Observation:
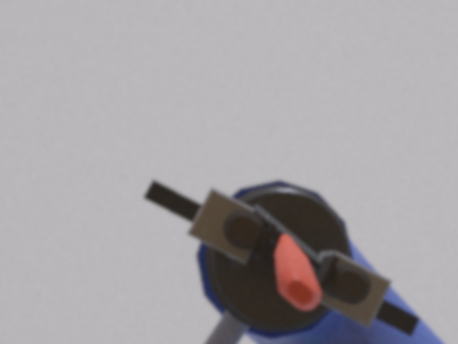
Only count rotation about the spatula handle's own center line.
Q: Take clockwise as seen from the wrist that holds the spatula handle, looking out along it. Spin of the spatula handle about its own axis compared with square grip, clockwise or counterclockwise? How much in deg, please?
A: 12° counterclockwise
